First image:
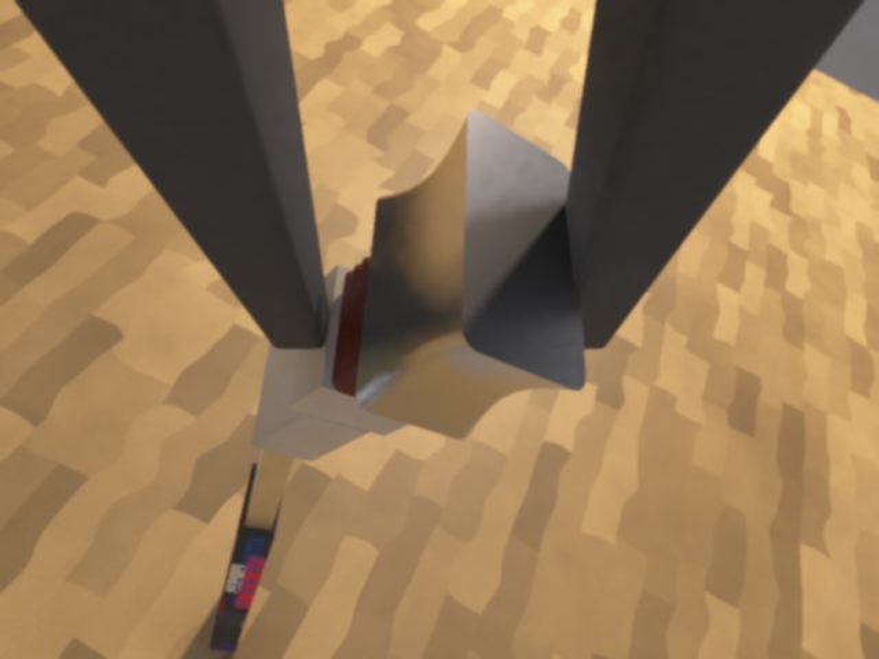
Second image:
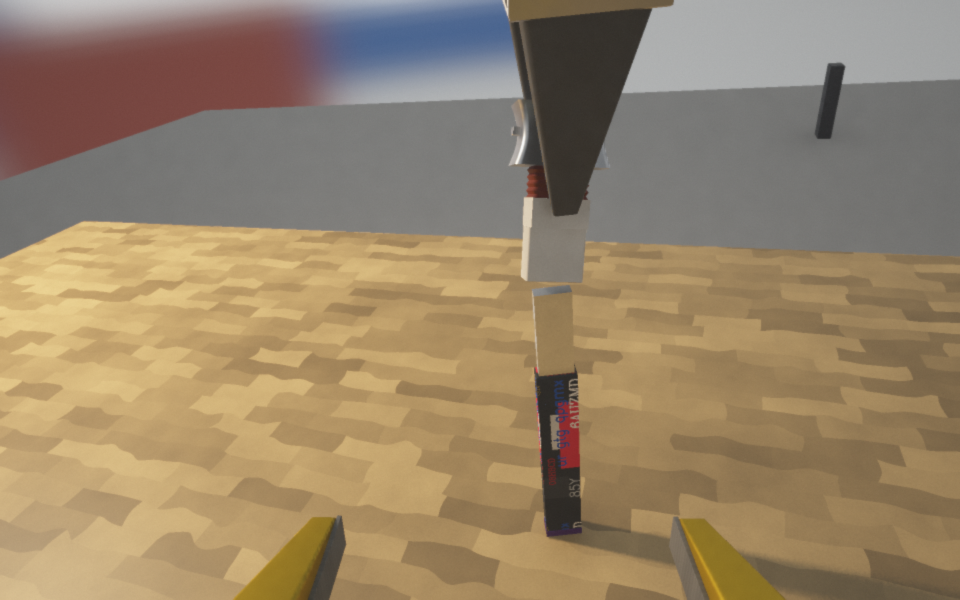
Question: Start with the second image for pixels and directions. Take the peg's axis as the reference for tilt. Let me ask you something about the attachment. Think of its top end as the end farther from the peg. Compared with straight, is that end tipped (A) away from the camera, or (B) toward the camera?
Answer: A
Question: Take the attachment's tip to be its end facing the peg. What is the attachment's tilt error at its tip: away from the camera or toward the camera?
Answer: The tip is off by 21° toward the camera.
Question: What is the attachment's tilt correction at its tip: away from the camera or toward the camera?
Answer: The tip needs 21° away from the camera.
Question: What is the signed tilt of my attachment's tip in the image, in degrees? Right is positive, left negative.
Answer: -6°
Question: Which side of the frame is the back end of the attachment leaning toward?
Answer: Right
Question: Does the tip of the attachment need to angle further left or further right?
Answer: Further right
